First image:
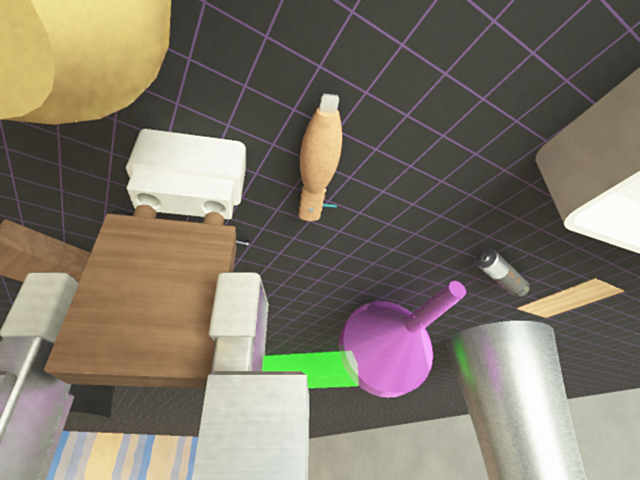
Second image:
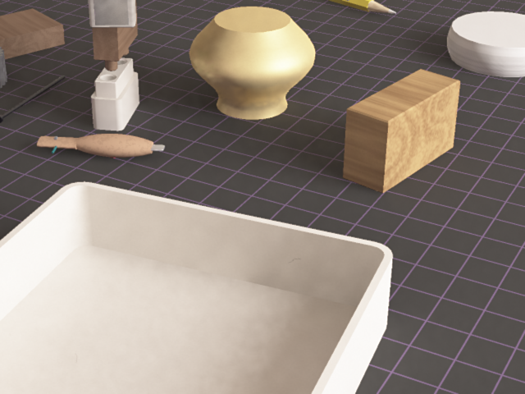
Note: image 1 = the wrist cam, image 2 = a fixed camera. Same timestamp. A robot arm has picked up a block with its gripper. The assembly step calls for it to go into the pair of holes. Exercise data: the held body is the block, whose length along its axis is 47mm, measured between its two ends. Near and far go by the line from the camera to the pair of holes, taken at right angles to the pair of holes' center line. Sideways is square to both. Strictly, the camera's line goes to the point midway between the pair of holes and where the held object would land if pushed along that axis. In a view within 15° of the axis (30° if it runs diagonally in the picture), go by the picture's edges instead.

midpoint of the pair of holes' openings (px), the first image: [181, 205]
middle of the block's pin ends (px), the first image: [181, 212]
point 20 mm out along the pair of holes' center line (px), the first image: [166, 262]
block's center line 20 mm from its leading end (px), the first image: [165, 272]
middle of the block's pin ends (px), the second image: [117, 61]
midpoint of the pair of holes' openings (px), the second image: [114, 69]
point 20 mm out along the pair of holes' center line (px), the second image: [111, 27]
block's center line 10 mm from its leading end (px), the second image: [116, 40]
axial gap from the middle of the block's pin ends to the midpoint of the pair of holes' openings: 4.4 mm
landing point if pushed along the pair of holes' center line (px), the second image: [117, 70]
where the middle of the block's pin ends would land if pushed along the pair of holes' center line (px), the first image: [184, 201]
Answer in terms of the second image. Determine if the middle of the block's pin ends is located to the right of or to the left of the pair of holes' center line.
right
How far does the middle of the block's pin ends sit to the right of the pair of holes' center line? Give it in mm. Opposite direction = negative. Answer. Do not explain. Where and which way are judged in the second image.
1.7
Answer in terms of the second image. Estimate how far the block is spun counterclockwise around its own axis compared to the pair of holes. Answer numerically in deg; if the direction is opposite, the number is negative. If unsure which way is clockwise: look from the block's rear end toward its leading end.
0
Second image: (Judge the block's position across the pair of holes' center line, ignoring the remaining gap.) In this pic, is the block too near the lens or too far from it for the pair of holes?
Too near
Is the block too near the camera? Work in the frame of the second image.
Yes
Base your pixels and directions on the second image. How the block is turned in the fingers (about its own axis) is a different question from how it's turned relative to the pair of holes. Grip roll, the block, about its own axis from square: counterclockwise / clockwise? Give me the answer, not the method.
clockwise
